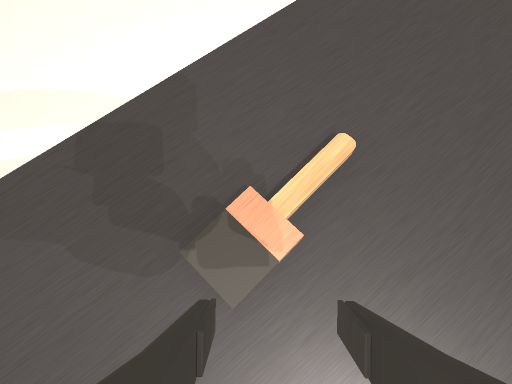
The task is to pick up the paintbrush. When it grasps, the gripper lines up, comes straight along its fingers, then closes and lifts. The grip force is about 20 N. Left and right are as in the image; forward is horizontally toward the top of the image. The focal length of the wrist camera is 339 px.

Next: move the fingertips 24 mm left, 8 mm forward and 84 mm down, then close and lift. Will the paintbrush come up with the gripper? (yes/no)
no
